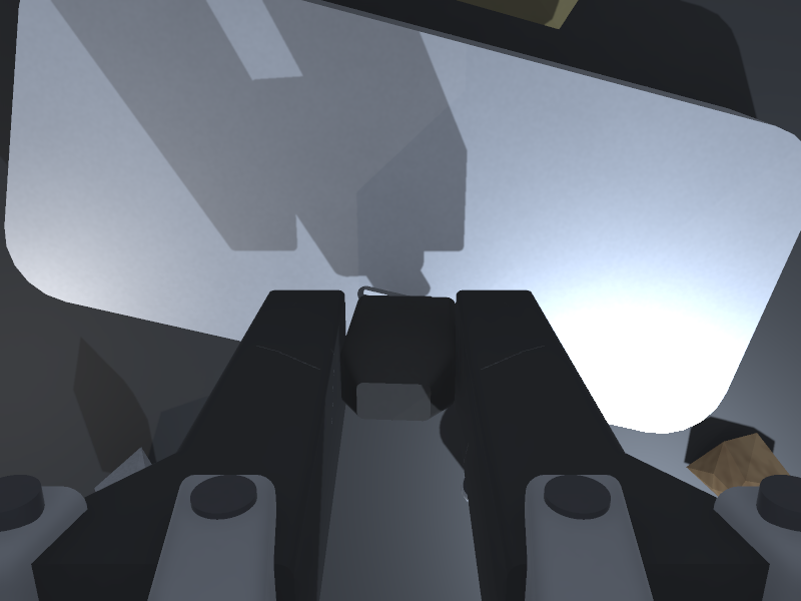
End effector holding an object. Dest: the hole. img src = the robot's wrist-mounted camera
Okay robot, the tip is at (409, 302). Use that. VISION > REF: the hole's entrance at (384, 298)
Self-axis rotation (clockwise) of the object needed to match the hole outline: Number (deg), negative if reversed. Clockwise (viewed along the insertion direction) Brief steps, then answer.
Across its tip, its midline runs from (382, 301) to (436, 303)
Matched to the hole, that would run from (383, 295) to (435, 309)
So it's rolled about 14° counterclockwise
Final answer: +14
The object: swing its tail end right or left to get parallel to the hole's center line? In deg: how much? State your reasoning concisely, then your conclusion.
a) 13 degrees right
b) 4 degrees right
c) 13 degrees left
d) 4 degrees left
Tip at (409, 302)
30 mm back along its center line: (394, 394)
If it were straight, that would be at (411, 399)
The difference has a component of 16.7 px left
At about 8.64 px/mm, that's 16.7 / 8.64 = 1.9 mm
Its tail end leans asin(1.9 / 30) = 4° that way, so its tip points right
Final answer: b
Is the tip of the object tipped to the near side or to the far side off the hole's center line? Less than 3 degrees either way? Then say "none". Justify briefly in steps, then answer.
If it were straight, the object would be seen about 22° from end-on
It's seen about 21° from end-on
Its tail end leans 22 - 21 = 1° to the near side, so its tip points to the far side
Final answer: none
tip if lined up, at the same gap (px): (384, 302)
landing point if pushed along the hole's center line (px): (409, 298)
